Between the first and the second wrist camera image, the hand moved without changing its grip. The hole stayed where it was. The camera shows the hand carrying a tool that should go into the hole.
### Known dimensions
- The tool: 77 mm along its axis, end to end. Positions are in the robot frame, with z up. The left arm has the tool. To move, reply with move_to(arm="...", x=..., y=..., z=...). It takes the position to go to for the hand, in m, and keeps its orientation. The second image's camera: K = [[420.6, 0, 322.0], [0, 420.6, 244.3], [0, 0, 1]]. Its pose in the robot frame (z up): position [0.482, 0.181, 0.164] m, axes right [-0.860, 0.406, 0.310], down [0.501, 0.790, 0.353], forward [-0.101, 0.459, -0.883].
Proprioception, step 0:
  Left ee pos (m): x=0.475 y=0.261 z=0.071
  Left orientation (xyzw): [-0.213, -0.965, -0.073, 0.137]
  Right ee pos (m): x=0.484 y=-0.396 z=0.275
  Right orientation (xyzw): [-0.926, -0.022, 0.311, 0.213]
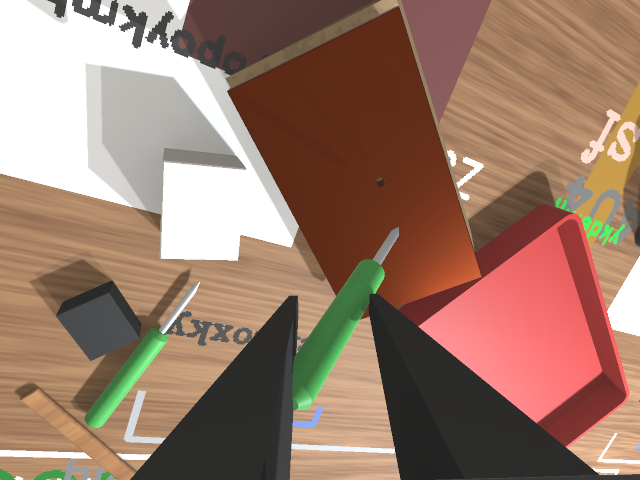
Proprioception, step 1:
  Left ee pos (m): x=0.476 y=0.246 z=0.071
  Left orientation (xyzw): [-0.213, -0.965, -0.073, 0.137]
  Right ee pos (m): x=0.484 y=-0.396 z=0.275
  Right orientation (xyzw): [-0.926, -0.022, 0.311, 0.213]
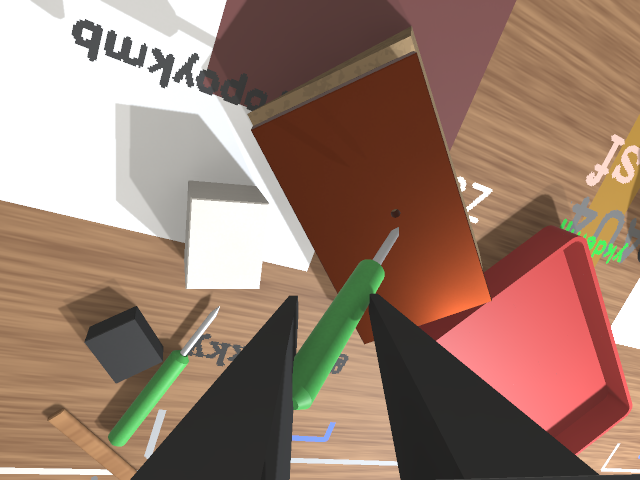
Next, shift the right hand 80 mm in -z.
move_to(arm="right", x=0.484, y=-0.396, z=0.195)
